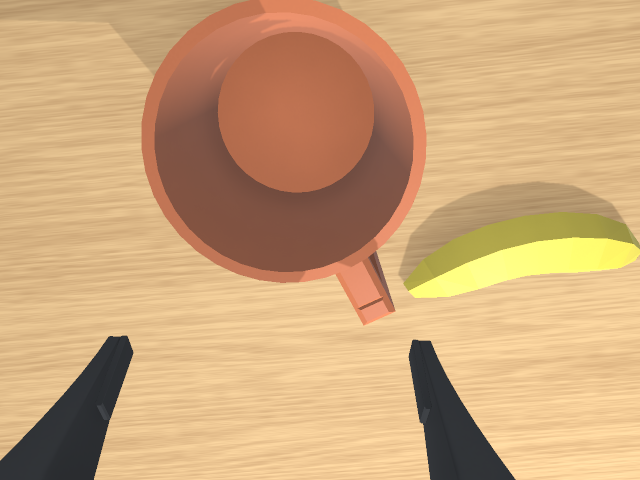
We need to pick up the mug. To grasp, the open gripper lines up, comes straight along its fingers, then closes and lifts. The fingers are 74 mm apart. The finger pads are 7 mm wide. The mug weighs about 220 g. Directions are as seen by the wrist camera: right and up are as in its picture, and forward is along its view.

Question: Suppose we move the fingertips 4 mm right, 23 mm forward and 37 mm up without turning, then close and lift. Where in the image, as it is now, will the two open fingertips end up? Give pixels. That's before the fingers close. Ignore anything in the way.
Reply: (172, 210) and (409, 215)

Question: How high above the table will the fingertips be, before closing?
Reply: 81 mm

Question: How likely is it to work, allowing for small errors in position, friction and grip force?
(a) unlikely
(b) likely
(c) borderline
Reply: c

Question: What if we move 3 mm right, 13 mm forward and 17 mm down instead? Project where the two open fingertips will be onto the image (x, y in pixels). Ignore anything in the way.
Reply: (158, 392) and (412, 395)

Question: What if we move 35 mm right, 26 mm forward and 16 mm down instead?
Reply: (271, 377) and (503, 379)

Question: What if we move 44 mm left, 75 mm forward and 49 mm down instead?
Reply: (95, 423) and (272, 425)

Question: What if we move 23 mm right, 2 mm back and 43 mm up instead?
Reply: (217, 178) and (499, 183)
